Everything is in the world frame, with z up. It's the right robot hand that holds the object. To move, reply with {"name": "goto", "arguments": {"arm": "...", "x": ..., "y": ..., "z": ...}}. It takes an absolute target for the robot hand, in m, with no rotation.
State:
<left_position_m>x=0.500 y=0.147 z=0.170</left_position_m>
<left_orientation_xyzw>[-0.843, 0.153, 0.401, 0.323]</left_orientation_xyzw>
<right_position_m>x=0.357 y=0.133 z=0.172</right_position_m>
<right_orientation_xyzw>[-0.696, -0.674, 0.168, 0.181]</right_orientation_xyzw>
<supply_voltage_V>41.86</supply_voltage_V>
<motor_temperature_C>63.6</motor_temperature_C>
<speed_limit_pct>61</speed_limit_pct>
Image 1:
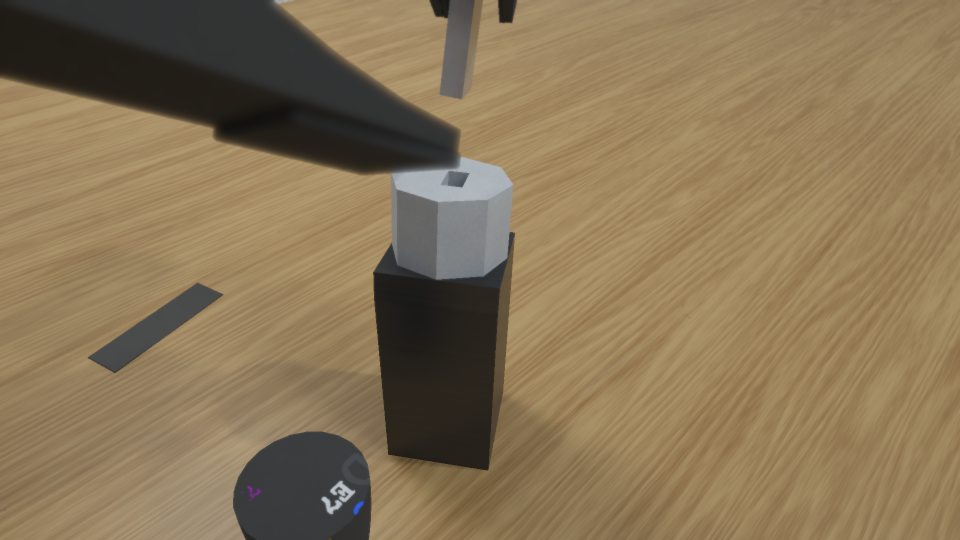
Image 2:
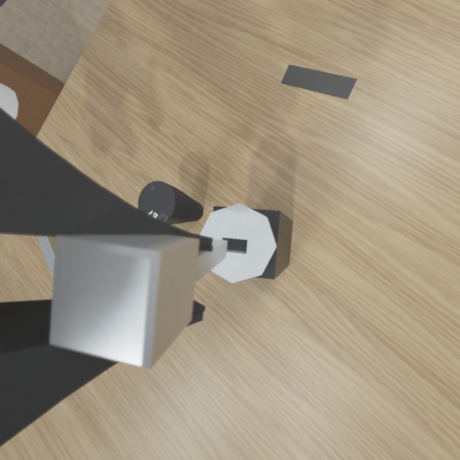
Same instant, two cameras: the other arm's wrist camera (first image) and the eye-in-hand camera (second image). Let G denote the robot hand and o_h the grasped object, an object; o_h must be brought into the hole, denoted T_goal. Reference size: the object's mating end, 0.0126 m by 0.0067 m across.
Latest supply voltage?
41.86 V
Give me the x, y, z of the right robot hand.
x=0.357 y=0.133 z=0.172
